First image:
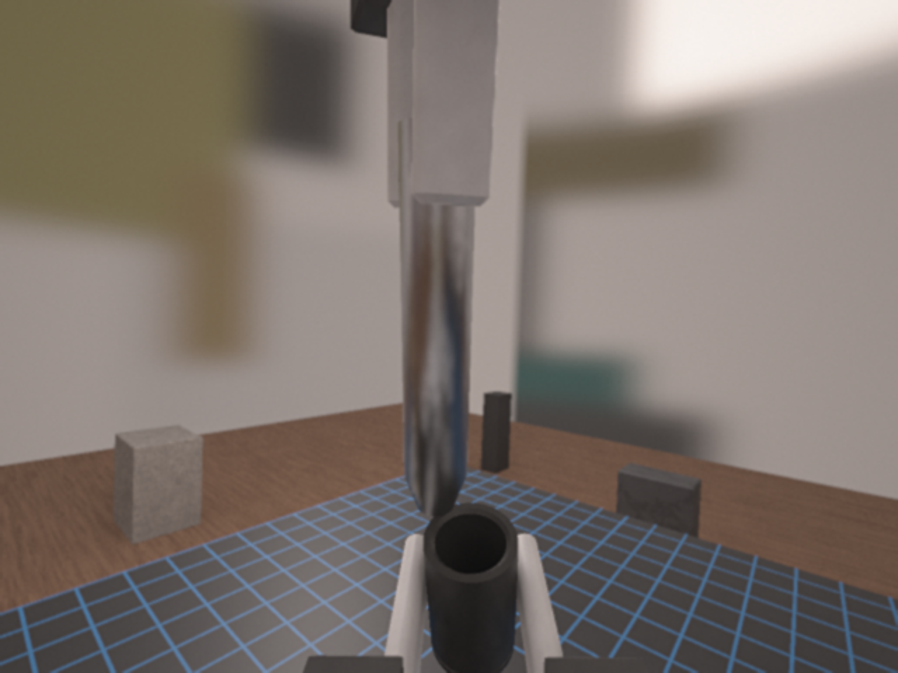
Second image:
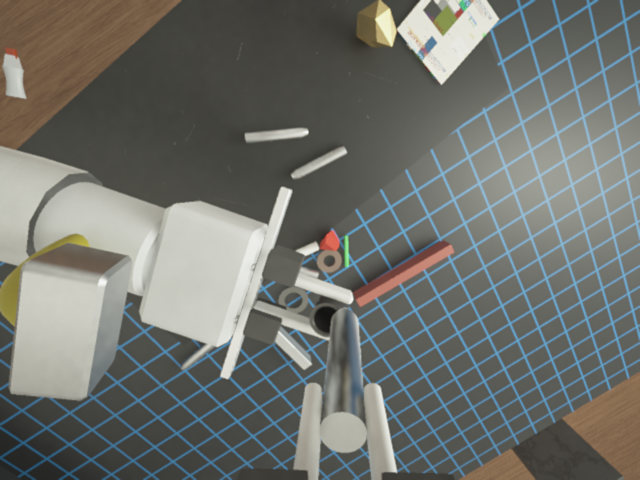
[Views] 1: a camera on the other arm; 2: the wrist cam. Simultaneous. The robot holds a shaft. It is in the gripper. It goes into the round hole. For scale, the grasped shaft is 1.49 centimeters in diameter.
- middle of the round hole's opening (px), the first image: (470, 538)
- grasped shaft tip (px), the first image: (435, 503)
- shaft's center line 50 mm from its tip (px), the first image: (436, 299)
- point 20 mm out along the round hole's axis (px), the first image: (468, 466)
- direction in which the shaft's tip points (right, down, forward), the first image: [-0.01, 0.96, 0.28]
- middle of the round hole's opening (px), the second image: (326, 320)
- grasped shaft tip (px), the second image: (344, 314)
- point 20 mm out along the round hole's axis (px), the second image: (320, 334)
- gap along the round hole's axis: 1.8 mm
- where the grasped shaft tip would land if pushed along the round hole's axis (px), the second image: (345, 313)
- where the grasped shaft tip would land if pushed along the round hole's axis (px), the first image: (435, 509)
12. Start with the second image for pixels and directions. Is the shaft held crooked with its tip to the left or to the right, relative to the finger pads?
right
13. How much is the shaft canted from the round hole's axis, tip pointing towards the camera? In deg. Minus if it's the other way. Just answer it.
3
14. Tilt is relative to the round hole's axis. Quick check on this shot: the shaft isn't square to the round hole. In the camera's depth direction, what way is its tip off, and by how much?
Toward the camera, 3°
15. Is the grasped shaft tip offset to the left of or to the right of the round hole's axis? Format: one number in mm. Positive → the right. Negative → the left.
8.7
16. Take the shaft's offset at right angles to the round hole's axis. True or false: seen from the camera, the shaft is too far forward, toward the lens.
True
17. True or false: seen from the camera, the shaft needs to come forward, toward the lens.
False
